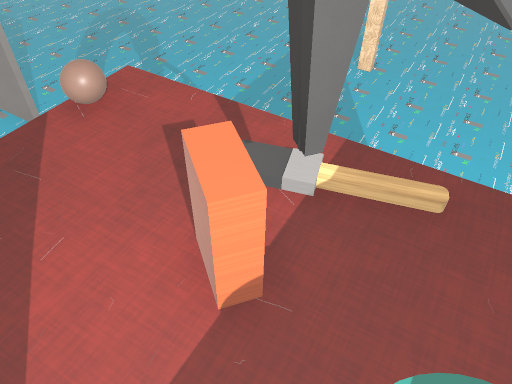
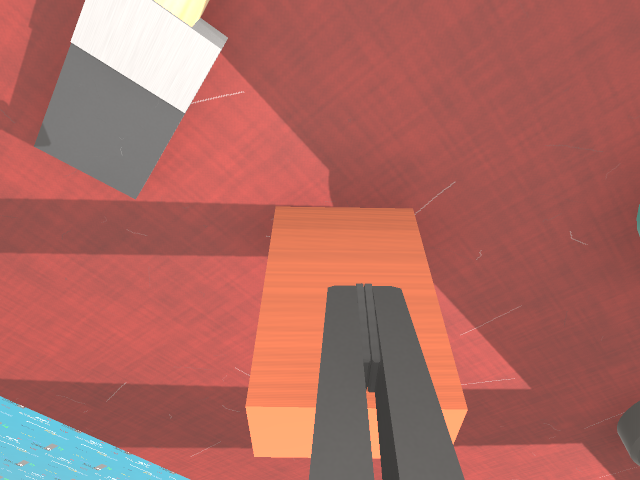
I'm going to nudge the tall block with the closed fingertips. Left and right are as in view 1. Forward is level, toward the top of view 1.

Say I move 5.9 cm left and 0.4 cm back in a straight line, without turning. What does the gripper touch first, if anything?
The tall block
